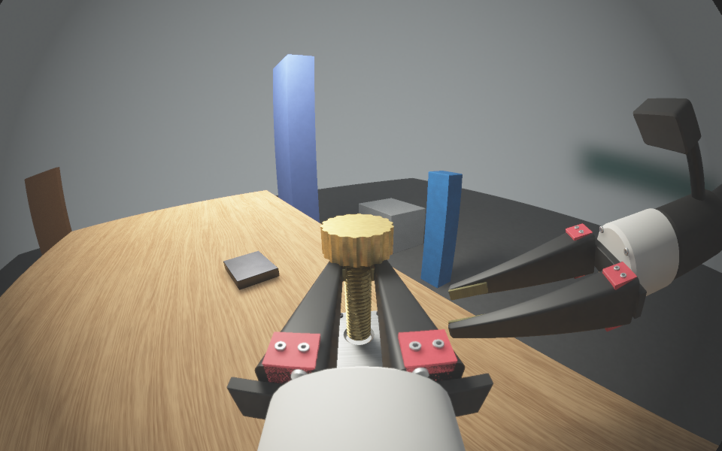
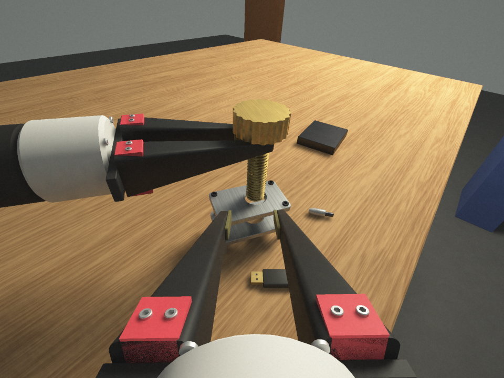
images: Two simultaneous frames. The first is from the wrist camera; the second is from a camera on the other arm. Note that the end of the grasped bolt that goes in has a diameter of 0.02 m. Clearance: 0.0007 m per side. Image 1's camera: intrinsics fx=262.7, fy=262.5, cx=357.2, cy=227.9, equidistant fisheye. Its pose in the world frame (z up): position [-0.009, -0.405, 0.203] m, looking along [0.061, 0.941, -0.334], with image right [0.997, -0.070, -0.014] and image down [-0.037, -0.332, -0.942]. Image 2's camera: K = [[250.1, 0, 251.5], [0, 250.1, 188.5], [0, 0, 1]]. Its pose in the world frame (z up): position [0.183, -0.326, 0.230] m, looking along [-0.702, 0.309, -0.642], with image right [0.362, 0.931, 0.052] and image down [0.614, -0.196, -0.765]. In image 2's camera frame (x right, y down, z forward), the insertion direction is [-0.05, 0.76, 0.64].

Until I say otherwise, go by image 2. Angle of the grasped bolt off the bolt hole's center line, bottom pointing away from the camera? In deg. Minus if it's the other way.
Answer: 0
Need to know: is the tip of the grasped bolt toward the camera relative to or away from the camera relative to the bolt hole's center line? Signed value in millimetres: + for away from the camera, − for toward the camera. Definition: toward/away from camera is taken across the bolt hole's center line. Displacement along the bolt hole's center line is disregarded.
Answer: 0.0
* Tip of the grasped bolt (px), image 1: [358, 333]
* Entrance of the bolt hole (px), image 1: [358, 334]
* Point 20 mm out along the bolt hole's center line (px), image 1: [358, 315]
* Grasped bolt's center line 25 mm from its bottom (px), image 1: [358, 309]
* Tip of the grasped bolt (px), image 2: [255, 195]
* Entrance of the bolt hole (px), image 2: [255, 196]
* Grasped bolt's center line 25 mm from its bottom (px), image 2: [256, 177]
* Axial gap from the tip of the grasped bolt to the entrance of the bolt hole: 0.9 mm
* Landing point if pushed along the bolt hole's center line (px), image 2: [255, 196]
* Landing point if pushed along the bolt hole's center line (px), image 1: [358, 334]
